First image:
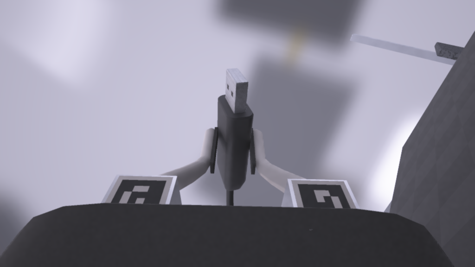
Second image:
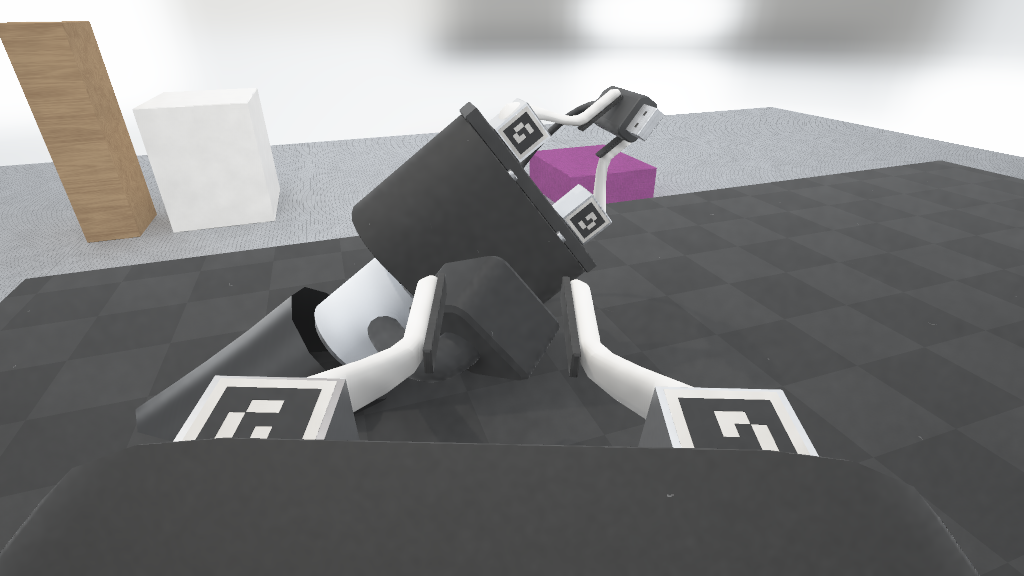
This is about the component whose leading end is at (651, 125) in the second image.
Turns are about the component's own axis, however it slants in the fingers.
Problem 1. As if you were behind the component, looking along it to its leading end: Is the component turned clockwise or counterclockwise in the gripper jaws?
clockwise
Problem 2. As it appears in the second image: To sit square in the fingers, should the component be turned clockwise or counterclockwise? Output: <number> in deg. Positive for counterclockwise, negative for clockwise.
-18
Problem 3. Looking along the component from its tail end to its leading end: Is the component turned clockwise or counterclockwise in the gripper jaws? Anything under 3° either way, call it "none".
clockwise
